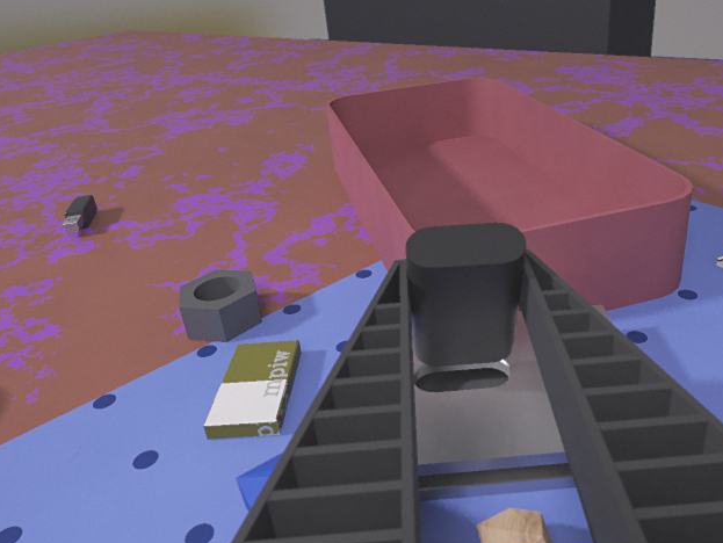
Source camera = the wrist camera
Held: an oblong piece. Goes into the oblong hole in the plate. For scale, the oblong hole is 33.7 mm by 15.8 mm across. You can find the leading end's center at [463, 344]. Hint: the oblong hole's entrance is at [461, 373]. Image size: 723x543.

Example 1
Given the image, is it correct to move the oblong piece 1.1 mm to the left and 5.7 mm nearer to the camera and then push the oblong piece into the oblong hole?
No. That move goes the wrong way. Tilt the oblong piece's back end 2° to the left and 20° further from the camera, pivoting on its leading end. Shift the oblong piece 1.1 mm to the left and 5.7 mm further from the camera. Then push it straight in.
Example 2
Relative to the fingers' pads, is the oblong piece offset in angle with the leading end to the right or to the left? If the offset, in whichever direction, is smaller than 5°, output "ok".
ok
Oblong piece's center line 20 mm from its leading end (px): [464, 308]
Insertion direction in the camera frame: [0.07, 0.89, 0.44]
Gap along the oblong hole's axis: 16.8 mm
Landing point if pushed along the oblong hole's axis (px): [465, 384]
